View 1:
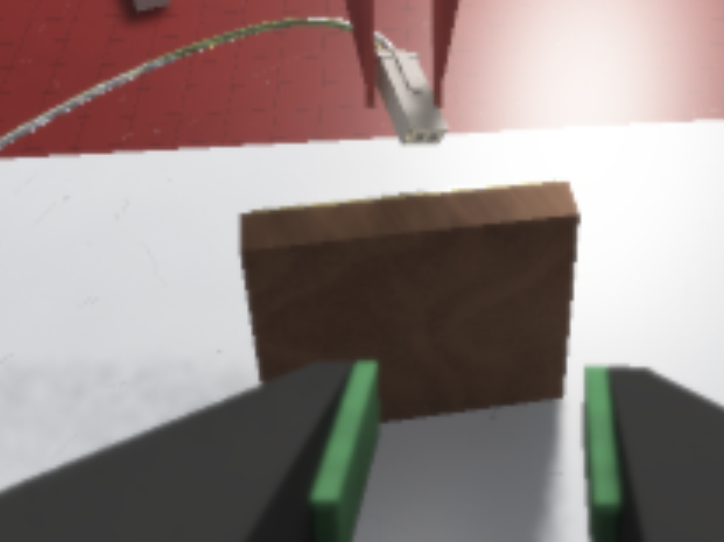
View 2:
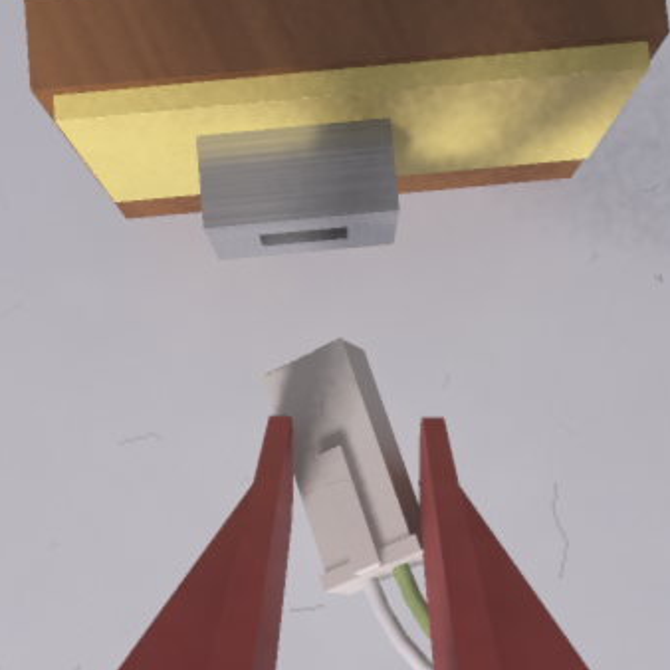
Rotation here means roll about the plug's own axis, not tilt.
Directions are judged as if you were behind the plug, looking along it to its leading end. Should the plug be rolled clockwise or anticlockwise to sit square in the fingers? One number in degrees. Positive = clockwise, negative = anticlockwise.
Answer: 26
